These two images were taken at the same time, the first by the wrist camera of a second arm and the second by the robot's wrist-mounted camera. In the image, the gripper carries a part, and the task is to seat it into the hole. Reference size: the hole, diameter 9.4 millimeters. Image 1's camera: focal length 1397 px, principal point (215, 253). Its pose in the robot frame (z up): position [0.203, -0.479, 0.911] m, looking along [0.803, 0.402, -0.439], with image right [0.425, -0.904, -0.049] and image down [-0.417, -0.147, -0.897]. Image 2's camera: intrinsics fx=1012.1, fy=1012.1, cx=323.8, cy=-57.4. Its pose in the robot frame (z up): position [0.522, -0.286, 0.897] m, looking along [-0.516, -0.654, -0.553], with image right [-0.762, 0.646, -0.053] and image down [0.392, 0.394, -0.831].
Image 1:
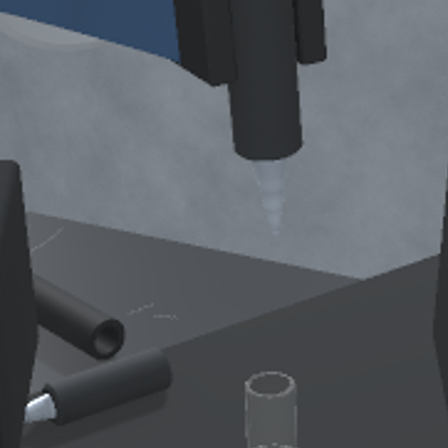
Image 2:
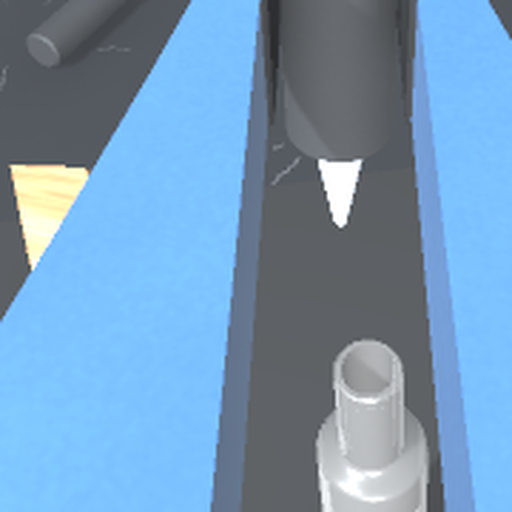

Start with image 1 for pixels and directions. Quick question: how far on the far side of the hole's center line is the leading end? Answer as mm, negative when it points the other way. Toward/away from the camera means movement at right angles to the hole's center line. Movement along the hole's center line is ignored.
1.9

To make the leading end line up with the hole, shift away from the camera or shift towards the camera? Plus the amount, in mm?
Towards, 1.9 mm

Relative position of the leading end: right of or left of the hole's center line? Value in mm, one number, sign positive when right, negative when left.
2.5

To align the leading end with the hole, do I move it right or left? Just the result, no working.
Left

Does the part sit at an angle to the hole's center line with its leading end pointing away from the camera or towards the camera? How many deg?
Towards, 0.6°

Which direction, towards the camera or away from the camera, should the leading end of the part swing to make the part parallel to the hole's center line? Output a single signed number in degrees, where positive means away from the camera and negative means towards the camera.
0.6

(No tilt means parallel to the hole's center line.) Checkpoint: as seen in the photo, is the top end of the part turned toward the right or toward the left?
left

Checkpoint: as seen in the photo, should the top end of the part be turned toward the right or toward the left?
right
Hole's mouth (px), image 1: (270, 384)
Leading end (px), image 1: (275, 233)
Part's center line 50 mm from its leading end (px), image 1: (256, 14)
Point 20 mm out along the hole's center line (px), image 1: (267, 308)
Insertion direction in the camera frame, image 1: [0.05, 0.90, 0.44]
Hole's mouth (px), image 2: (368, 369)
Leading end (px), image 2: (340, 221)
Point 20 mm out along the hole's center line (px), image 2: (364, 294)
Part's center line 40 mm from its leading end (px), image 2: (338, 13)
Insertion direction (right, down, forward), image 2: [0.05, 0.83, 0.55]
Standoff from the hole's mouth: 38.0 mm
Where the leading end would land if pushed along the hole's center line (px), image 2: (350, 372)
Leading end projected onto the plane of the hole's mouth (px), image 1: (280, 379)

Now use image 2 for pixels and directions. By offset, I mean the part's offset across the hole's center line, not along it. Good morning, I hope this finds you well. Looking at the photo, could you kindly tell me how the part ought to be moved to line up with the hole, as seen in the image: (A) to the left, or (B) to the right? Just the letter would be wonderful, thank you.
B

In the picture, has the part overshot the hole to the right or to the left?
It has overshot to the left.
